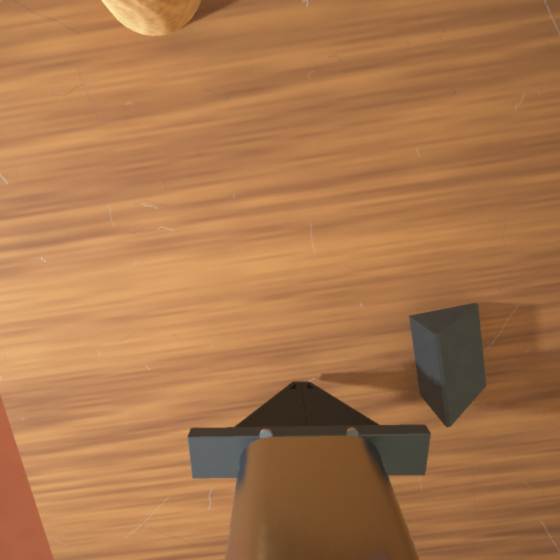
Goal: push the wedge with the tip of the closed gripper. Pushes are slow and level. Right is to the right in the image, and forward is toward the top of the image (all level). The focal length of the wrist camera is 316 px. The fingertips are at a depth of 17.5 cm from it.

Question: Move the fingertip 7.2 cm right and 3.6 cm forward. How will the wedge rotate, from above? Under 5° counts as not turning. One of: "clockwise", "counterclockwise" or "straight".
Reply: clockwise

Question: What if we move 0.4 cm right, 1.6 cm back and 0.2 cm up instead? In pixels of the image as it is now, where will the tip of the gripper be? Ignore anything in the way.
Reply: (308, 413)

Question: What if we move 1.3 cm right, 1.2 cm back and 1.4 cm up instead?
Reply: (326, 419)
